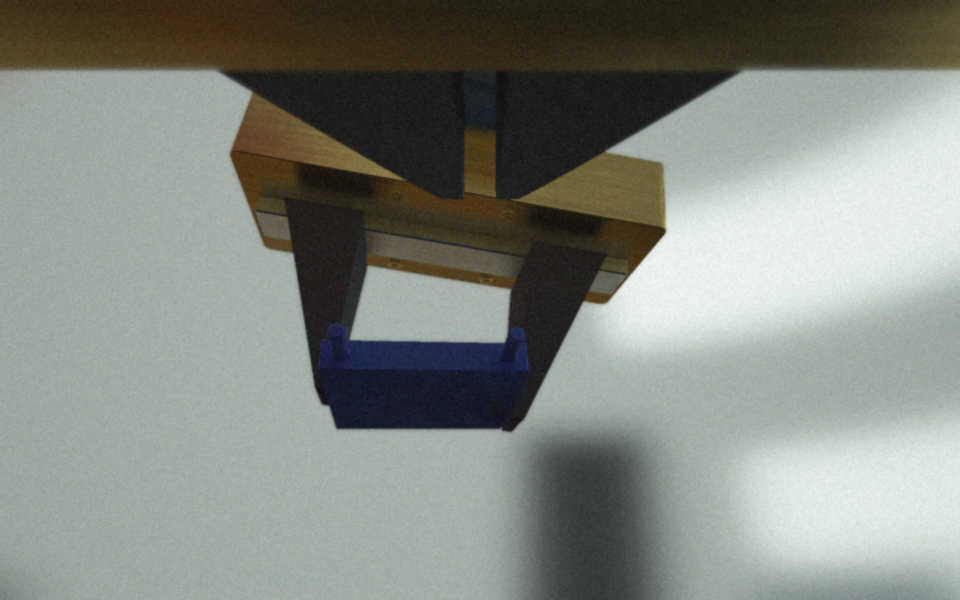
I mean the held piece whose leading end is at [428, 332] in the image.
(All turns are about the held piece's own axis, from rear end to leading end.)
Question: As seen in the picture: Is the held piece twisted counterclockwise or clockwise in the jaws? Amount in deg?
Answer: counterclockwise, 8 degrees
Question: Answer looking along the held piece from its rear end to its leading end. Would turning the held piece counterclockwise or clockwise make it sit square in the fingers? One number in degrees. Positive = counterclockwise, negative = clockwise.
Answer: 8
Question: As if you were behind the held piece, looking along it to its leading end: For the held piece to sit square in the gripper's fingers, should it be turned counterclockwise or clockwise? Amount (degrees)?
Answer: counterclockwise, 8 degrees
